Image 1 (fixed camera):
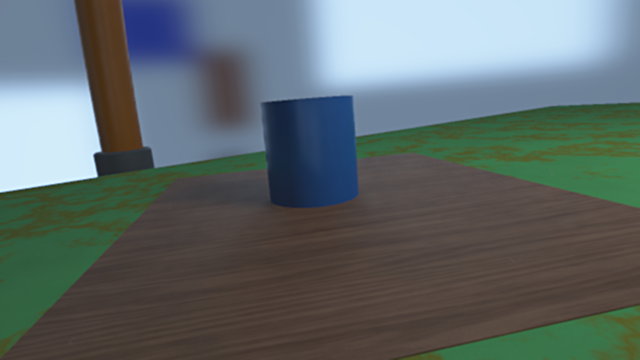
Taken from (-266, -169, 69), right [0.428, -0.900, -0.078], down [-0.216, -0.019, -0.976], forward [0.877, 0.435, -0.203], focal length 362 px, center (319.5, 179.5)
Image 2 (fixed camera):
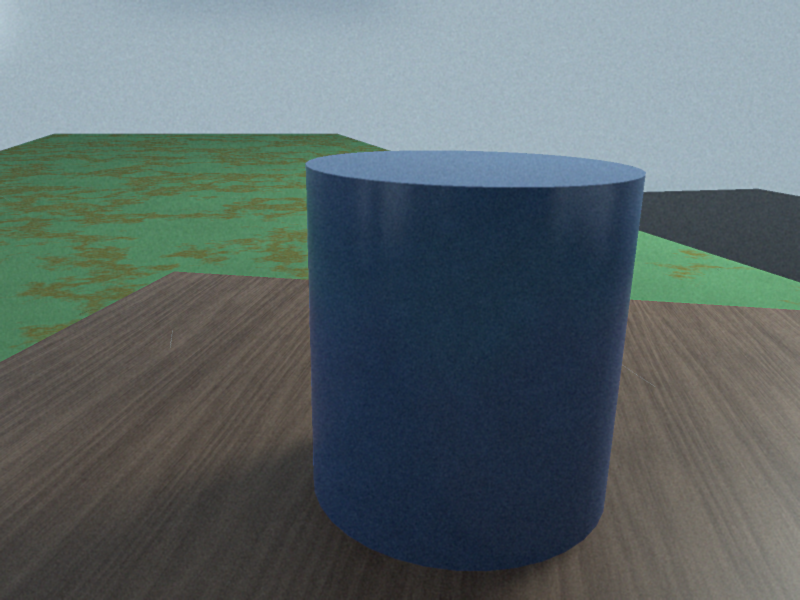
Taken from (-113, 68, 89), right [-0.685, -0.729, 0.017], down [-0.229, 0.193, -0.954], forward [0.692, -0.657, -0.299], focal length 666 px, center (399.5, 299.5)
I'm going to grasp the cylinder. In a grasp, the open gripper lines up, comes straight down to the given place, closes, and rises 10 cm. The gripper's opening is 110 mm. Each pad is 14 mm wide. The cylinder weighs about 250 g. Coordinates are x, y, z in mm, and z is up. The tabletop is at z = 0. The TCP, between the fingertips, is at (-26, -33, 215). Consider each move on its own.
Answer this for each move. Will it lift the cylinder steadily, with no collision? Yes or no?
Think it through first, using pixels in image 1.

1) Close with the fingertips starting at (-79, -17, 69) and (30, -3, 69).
Open fingertips: (230, 112) and (295, 107)
Their height above the table: 69 mm
Way in: clear.
The fingers overlap it by 6 mm from their tips.
They meet a corner or a slope.
That's too steep for friction to hold.
Answer: No

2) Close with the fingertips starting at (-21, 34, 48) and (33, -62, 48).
Open fingertips: (230, 137) and (358, 127)
Their height above the table: 48 mm
Way in: clear.
The fingers overlap it by 26 mm from their tips.
They only catch its edge, so the first finger pushes it aside.
Answer: No

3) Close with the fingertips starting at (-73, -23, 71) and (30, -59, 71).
Open fingertips: (242, 107) and (352, 99)
Their height above the table: 71 mm
Way in: clear.
The fingers overlap it by 3 mm from their tips.
Width at the pads: 69 mm
Once gripped, the pads press on it head-on.
Weight: about 250 g
Center of mass: (310, 148), 1 mm horizontally from the middle of where it's gripped
The pads can hold that.
Answer: Yes

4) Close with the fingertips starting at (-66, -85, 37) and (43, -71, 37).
Open fingertips: (339, 158) and (372, 138)
Their height above the table: 37 mm
Way in: clear.
The fingers overlap it by 37 mm from their tips.
They meet a corner or a slope.
That's too steep for friction to hold.
Answer: No

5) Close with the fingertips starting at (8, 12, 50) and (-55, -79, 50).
Open fingertips: (270, 131) and (337, 135)
Their height above the table: 50 mm
Way in: clear.
The fingers overlap it by 25 mm from their tips.
Width at the pads: 68 mm
Once gripped, the pads press on it head-on.
Weight: about 250 g
Center of mass: (310, 148), 7 mm horizontally from the middle of where it's gripped
The pads can hold that.
Answer: Yes

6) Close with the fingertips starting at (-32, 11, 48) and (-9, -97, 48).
Open fingertips: (245, 138) and (385, 129)
Their height above the table: 48 mm
Way in: clear.
The fingers overlap it by 26 mm from their tips.
Width at the pads: 69 mm
Once gripped, the pads press on it head-on.
Weight: about 250 g
Center of mass: (310, 148), 1 mm horizontally from the middle of where it's gripped
The pads can hold that.
Answer: Yes
